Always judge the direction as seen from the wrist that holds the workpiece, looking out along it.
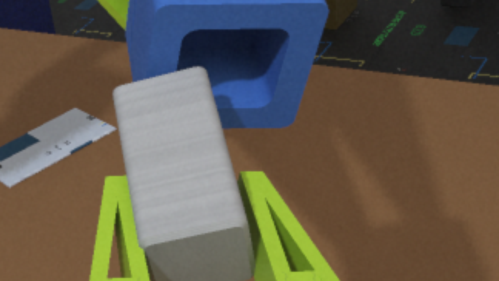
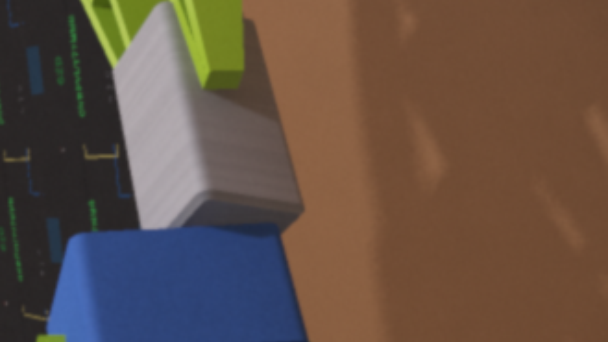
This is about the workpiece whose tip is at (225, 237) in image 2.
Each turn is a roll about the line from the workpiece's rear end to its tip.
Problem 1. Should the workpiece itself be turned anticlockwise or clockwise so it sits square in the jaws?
Clockwise

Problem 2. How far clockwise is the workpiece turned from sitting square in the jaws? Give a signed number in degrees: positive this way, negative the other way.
-17.0
